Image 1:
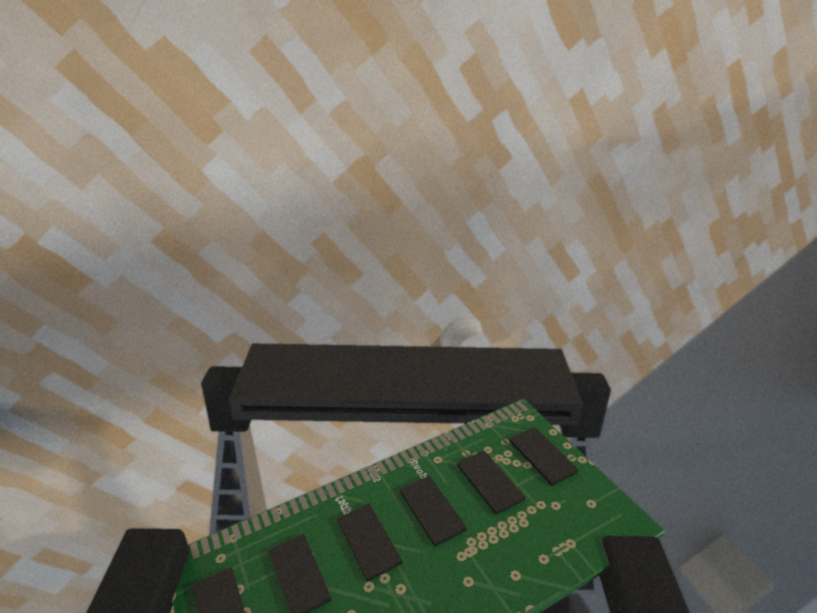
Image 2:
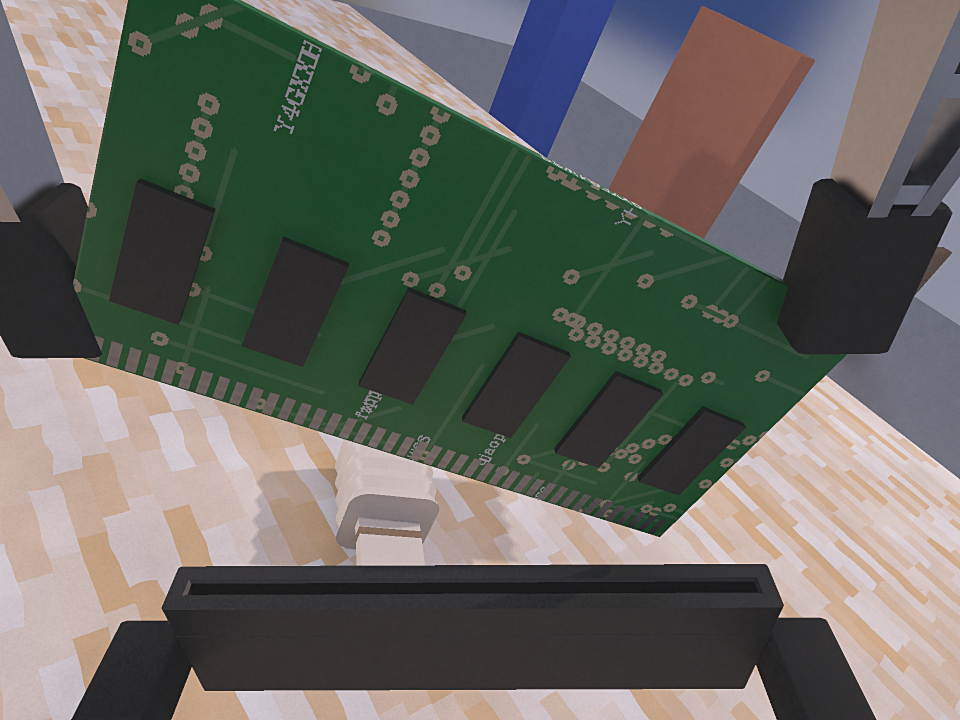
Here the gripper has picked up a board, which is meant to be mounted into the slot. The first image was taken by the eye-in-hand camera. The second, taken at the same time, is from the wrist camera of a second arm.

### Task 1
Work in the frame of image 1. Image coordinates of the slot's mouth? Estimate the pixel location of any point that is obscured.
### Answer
(406, 412)

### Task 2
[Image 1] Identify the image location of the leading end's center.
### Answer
(366, 468)

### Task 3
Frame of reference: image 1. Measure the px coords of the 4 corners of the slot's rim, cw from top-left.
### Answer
(247, 406), (564, 412), (563, 417), (248, 412)

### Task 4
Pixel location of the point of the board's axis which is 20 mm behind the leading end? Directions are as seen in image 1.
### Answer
(409, 538)

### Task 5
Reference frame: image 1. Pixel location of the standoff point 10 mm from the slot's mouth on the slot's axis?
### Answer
(405, 440)

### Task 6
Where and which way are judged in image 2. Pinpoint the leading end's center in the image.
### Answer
(407, 455)

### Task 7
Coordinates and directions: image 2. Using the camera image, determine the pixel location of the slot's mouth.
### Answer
(472, 586)

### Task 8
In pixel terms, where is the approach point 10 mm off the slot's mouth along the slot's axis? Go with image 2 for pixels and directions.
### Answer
(471, 544)

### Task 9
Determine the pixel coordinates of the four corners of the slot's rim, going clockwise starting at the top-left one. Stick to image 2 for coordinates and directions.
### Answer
(202, 581), (743, 579), (747, 590), (197, 593)

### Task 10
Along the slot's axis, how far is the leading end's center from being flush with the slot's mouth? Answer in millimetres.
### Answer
23 mm

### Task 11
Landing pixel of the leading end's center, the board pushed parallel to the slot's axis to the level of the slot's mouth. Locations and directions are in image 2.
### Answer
(418, 560)

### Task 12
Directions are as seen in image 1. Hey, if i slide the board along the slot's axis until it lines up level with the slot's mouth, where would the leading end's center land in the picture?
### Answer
(373, 398)

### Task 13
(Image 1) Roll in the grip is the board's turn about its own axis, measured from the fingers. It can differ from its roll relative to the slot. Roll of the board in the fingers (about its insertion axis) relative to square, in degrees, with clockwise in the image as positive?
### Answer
-5°

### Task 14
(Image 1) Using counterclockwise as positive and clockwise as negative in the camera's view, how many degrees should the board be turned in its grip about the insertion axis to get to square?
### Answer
-5°

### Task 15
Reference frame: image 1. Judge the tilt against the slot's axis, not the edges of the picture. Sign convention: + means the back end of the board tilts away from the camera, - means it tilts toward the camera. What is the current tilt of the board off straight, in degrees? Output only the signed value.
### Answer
-3

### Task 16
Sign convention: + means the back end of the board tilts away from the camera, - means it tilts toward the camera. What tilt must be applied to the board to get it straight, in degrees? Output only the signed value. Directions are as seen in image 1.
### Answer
+3

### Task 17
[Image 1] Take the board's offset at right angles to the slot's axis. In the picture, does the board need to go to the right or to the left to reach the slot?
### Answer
It needs to go to the right.

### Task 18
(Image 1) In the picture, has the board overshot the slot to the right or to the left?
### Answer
It has overshot to the left.

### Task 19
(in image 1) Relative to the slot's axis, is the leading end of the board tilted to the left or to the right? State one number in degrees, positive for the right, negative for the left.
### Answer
-28

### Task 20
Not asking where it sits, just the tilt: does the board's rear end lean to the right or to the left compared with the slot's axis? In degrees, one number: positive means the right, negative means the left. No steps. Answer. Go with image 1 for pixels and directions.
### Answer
28

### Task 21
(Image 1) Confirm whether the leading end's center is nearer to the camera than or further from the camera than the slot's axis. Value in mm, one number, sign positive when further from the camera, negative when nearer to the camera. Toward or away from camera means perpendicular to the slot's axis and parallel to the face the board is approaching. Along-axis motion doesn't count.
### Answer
-4

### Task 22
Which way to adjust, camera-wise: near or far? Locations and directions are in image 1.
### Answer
Far.

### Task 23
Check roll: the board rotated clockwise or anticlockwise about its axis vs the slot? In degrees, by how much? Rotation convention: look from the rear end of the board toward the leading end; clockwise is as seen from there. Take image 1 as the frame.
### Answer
4° anticlockwise
